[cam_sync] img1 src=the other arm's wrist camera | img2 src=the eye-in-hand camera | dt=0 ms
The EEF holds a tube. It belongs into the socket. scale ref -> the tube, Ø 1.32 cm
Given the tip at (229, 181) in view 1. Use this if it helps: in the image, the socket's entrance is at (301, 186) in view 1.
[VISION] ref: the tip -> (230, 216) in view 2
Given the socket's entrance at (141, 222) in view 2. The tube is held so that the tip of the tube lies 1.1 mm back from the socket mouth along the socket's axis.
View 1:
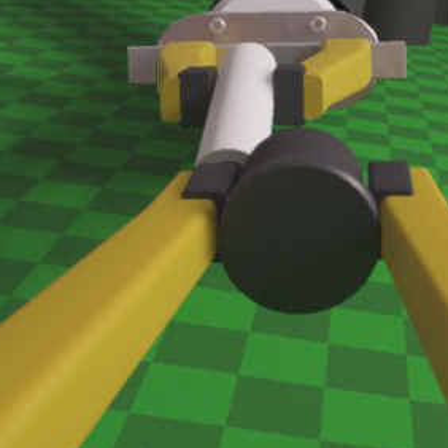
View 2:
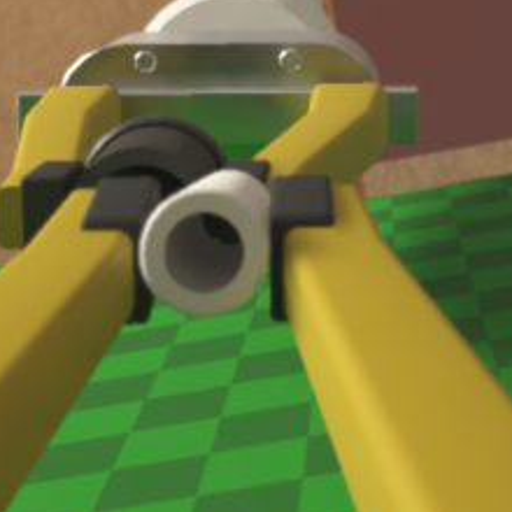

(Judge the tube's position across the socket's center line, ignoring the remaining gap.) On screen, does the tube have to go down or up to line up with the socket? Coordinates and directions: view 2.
Down
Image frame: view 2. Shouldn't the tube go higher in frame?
No
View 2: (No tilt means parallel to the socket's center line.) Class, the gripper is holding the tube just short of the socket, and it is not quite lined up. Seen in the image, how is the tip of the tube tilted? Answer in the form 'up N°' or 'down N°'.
down 8°
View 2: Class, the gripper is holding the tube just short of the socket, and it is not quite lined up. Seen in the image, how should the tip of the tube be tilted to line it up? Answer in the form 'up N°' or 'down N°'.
up 8°
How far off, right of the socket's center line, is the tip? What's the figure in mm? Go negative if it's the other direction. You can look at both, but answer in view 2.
13.0
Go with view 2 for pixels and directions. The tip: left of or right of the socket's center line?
right
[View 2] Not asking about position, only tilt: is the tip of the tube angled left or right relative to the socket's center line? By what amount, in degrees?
0°
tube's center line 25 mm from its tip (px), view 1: (238, 124)
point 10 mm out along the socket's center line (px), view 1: (302, 168)
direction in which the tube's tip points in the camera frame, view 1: [0.08, 0.33, -0.94]
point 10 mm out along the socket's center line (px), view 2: (133, 237)
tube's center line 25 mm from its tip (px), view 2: (221, 228)
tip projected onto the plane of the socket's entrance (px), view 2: (230, 214)
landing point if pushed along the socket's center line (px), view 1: (228, 183)
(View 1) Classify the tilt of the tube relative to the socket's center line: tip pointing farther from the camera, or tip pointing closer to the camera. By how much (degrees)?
8° farther
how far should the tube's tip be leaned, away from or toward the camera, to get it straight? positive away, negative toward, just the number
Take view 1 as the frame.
-8°
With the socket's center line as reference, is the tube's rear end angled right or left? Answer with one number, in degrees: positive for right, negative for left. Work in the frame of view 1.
-2
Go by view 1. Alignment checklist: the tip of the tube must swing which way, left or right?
left
